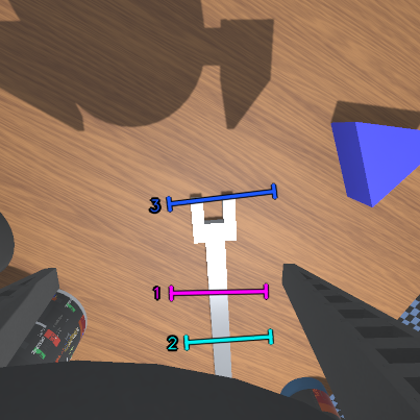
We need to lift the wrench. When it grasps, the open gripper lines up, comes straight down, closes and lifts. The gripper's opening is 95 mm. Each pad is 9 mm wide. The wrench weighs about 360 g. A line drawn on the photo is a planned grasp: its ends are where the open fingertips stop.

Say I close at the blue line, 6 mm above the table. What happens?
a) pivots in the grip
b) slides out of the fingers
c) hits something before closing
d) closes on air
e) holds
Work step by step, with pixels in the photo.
Open fingertips: (169, 204) and (274, 191)
Way in: clear.
The fingers overlap it by 4 mm from their tips.
Width at the pads: 39 mm
Once gripped, the pads press on it head-on.
Weight: about 360 g
Center of mass: (218, 291), 96 mm horizontally from the middle of where it's gripped
That's more twist than the pads can resist.
Answer: a
